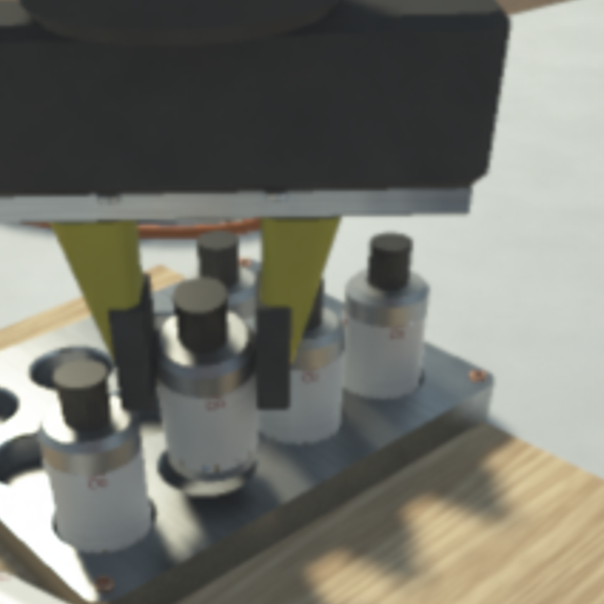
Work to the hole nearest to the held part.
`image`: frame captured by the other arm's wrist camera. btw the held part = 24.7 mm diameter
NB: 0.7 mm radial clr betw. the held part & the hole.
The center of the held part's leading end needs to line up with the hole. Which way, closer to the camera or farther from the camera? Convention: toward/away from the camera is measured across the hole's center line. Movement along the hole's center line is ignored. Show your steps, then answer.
Leading end at (213, 452), hole at (206, 463)
Gap along the axis ≈ 6.7 mm
Pushed straight in, it lands at (214, 472)
Its miss has a component of 9.6 px closer to the camera
Scale that way ≈ 2.16 px/mm
Offset = 9.6 / 2.16 = 4.4 mm
Final answer: Farther
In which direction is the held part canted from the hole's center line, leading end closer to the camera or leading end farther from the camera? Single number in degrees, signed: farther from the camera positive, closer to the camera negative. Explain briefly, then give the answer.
If it were straight, the held part would be seen about 55° from end-on
It's seen about 43° from end-on
Its upper end leans 55 - 43 = 12° closer to the camera, so its leading end points farther from the camera
Final answer: 12
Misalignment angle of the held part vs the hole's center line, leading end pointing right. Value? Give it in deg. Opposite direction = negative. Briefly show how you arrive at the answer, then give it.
Leading end at (213, 452)
50 mm back along its center line: (200, 301)
If it were straight, that would be at (203, 277)
The difference has a component of 4.8 px left
At about 4.35 px/mm, that's 4.8 / 4.35 = 1.1 mm
Its upper end leans asin(1.1 / 50) = 1° that way, so its leading end points right
Final answer: 1
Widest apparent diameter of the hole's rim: 93 px
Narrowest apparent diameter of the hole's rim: 55 px
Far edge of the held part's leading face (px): (211, 425)
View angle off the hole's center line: 54 degrees
